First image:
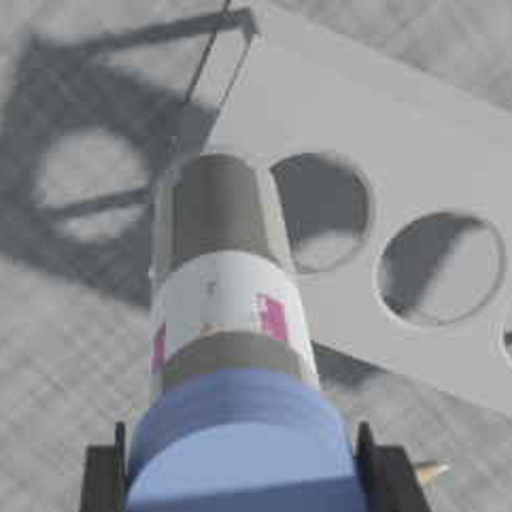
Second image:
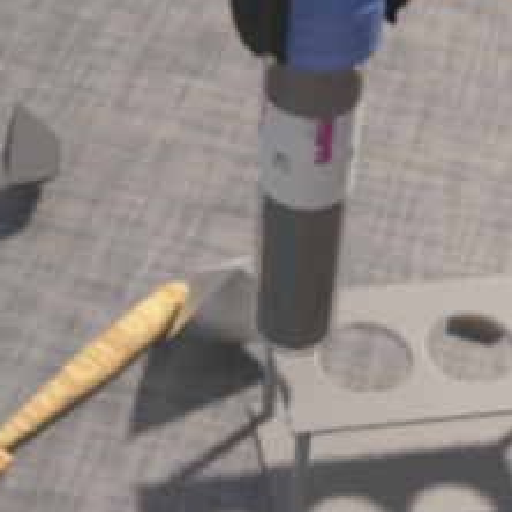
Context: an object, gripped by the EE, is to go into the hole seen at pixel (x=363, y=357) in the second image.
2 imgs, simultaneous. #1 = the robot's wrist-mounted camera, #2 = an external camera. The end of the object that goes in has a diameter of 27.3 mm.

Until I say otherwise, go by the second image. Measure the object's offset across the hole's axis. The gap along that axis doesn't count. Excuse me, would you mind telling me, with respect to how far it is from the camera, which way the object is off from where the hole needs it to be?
Too near the camera

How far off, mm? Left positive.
23.9 mm

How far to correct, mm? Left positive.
-23.9 mm

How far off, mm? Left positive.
23.9 mm
